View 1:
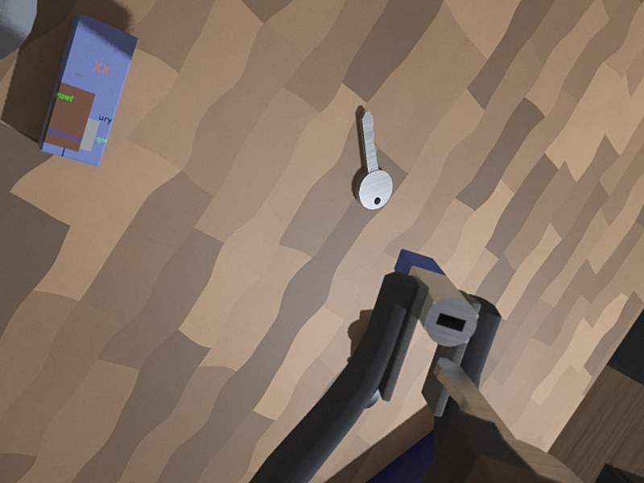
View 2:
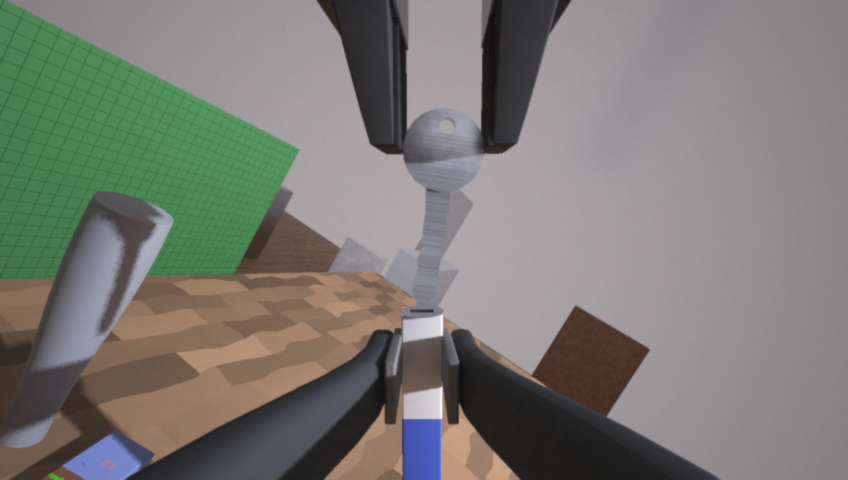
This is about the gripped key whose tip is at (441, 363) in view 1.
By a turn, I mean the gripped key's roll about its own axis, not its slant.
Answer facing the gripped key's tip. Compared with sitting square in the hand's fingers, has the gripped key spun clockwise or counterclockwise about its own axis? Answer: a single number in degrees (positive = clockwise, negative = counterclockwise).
5
